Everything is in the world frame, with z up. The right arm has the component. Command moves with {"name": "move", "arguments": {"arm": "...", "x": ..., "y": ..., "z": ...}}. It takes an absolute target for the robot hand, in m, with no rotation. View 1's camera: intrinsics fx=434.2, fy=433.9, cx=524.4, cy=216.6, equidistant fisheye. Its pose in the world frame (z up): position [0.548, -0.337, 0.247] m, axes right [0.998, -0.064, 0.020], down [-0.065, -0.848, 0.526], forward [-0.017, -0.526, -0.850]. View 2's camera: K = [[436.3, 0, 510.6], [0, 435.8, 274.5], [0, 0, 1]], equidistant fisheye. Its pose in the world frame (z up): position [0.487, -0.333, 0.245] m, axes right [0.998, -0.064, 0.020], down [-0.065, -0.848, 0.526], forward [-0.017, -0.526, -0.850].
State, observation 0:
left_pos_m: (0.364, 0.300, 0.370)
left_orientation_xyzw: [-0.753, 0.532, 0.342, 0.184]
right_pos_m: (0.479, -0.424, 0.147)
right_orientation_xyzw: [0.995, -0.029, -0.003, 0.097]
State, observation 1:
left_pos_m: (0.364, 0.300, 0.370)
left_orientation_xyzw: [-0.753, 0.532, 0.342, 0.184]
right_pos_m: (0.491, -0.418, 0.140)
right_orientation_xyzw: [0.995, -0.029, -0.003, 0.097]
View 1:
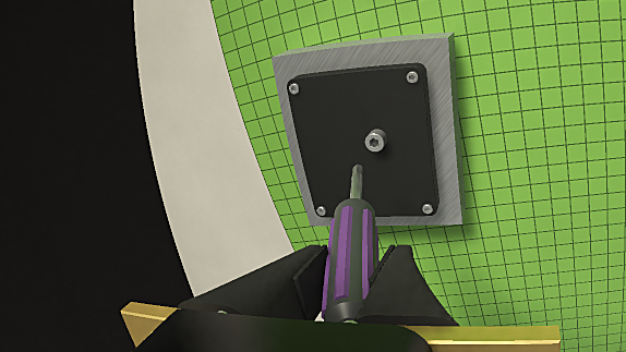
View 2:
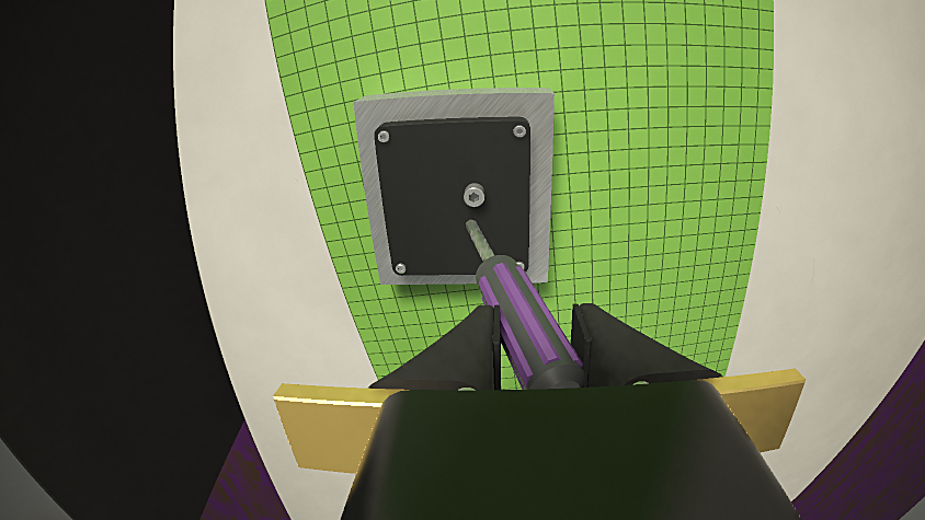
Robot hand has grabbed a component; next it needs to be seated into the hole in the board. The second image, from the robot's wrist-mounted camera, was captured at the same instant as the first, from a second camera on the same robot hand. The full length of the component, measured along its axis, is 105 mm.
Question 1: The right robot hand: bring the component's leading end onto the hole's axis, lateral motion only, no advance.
{"name": "move", "arguments": {"arm": "right", "x": 0.491, "y": -0.416, "z": 0.140}}
